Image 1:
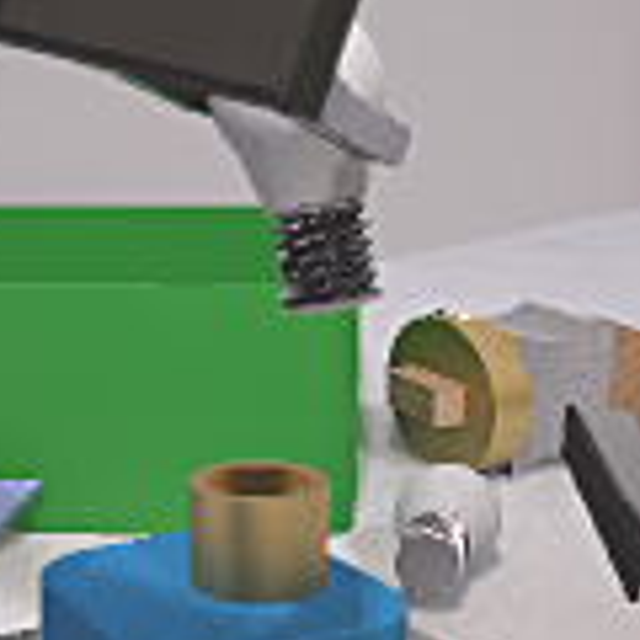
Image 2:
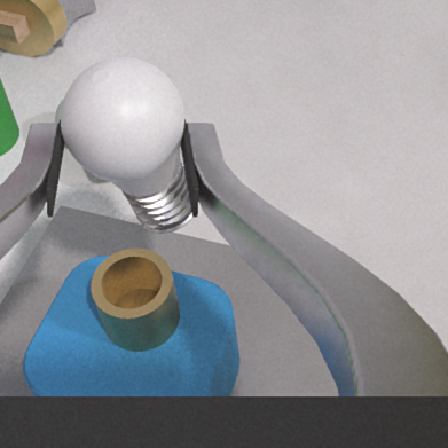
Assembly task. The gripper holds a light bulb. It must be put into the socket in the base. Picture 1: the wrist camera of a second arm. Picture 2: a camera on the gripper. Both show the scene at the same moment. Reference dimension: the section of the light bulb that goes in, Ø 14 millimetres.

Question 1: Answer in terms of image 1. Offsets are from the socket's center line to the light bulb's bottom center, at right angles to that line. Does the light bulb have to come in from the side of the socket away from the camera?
No
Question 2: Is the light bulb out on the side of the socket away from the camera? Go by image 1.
No
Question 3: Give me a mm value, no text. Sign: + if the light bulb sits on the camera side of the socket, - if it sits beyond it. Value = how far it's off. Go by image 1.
8.0
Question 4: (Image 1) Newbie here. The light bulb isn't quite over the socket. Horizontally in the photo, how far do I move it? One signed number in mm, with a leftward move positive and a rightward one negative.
+9.8 mm
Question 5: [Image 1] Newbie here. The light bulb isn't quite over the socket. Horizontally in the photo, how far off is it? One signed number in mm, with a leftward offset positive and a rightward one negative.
-9.8 mm
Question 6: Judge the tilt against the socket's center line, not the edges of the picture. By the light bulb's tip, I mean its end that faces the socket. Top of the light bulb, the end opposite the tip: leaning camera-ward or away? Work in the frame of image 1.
Away
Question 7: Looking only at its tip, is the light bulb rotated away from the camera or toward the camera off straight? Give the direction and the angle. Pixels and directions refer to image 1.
Toward the camera, 3°
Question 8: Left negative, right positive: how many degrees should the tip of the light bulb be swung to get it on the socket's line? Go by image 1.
-10°
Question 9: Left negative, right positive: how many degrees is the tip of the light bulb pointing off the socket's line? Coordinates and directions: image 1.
10°
